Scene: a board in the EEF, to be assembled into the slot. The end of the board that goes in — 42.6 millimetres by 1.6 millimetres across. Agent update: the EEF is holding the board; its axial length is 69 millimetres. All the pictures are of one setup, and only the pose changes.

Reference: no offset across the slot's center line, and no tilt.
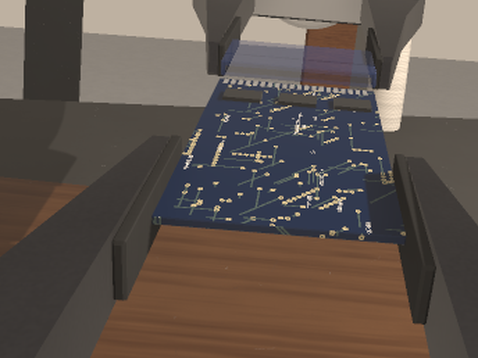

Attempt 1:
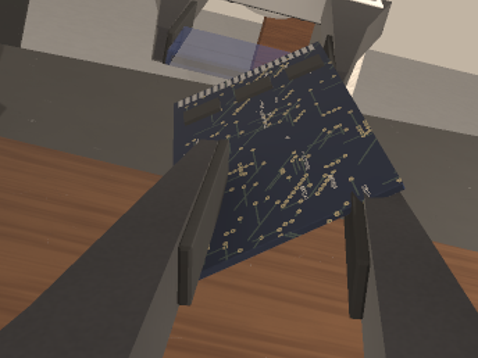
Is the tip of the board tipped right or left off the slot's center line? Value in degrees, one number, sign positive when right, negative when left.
-12
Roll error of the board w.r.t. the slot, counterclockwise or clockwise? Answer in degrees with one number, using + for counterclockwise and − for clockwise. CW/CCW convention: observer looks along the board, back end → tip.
36
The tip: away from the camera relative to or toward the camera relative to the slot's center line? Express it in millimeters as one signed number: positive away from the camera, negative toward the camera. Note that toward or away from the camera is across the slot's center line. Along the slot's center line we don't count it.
-2
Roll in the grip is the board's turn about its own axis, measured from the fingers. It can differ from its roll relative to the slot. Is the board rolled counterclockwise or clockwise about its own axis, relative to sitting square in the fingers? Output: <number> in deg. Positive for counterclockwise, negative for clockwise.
25
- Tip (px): (247, 74)
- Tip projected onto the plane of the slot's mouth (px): (249, 69)

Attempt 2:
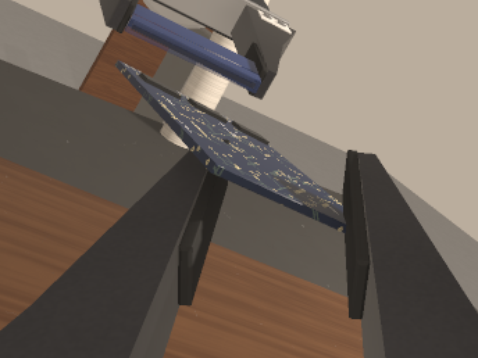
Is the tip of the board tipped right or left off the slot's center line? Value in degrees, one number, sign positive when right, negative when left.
-18
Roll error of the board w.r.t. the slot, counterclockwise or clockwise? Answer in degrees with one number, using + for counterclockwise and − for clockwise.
-6
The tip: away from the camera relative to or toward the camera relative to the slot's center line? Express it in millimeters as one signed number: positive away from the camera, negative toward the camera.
2
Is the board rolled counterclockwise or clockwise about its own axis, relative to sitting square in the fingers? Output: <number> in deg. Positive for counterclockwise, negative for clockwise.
-31
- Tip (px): (186, 99)
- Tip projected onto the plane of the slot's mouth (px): (186, 64)

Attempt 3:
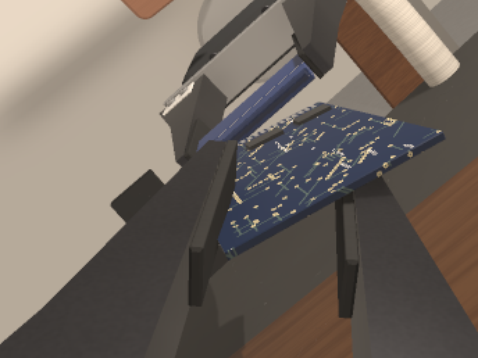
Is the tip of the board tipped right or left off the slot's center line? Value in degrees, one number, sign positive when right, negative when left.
-12
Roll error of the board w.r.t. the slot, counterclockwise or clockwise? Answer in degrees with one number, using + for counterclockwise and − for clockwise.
-19
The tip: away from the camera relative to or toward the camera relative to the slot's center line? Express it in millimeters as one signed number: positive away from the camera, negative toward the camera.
0
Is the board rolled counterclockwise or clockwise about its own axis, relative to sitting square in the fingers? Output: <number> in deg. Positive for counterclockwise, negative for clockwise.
30
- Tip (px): (253, 137)
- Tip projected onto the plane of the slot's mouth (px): (253, 122)

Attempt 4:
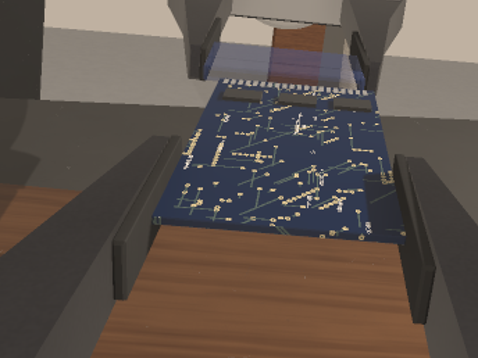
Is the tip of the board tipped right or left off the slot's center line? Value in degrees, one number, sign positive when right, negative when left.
3
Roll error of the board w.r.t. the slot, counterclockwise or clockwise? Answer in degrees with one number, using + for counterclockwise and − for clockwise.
2
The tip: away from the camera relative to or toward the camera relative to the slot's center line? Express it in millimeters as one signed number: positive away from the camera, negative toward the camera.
0
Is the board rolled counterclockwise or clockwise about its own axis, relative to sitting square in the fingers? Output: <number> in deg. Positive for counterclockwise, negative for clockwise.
0
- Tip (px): (297, 87)
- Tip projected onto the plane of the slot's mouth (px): (296, 81)

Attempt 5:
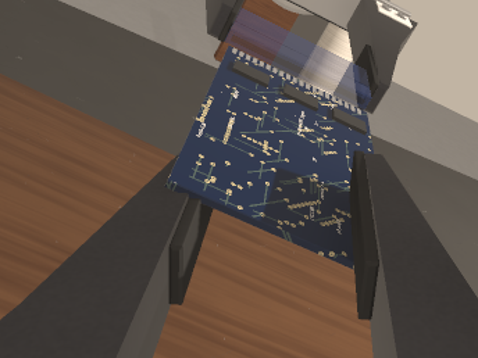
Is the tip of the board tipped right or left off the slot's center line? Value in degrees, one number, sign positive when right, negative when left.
0
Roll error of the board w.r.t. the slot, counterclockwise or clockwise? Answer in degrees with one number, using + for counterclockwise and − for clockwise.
0
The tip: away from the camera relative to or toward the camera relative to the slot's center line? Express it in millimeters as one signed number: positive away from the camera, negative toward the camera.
0
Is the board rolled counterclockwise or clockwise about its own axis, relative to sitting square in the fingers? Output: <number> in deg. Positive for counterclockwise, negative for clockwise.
-23
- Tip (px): (298, 81)
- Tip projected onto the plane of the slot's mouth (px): (299, 70)

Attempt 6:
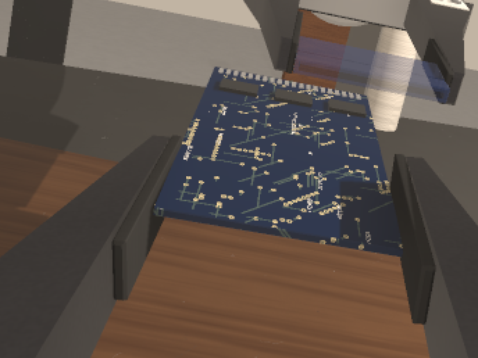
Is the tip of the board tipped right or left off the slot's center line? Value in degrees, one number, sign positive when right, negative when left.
-2
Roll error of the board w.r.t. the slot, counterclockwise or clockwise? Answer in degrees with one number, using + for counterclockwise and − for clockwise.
0
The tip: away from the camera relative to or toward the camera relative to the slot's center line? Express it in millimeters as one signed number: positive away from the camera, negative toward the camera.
-3
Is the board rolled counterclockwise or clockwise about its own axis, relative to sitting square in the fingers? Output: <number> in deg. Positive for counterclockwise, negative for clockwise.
-7
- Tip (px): (291, 83)
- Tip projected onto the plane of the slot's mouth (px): (292, 73)
